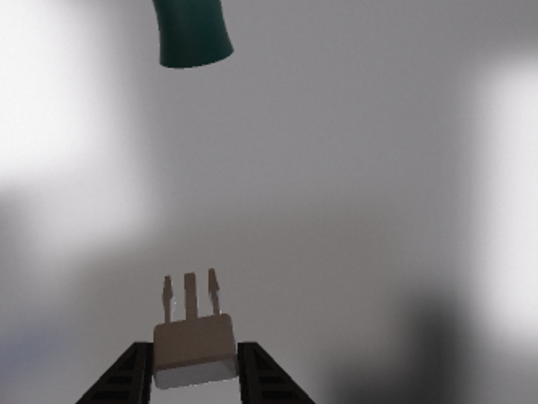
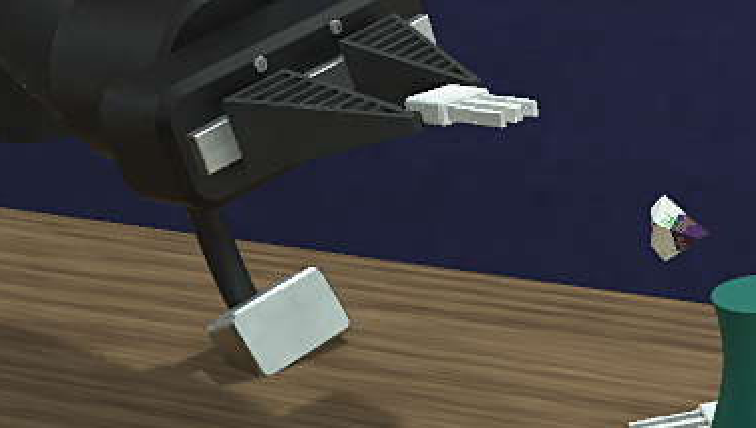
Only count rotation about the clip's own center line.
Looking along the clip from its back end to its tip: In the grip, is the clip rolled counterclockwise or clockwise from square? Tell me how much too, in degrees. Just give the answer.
counterclockwise, 10 degrees
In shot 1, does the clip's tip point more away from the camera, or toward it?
away
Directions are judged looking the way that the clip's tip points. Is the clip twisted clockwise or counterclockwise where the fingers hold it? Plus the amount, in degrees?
counterclockwise, 10 degrees
